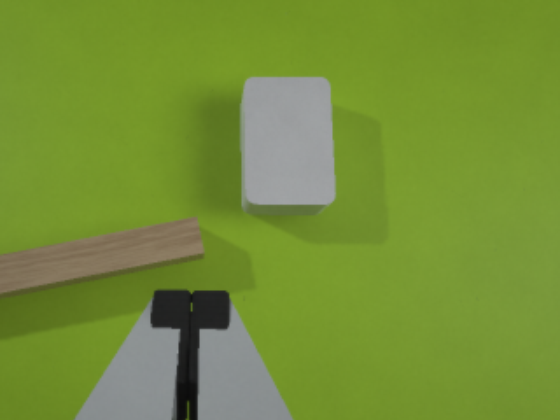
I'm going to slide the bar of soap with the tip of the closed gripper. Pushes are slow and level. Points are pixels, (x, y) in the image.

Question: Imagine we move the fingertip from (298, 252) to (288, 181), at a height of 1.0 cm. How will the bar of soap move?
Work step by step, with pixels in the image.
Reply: In the image, it goes mostly up.
The center of mass is at (284, 147).
The push's line passes through the center of mass.
Pushing up, through the center of mass, slides it with almost no turn.
Answer: It slides along with almost no turn.
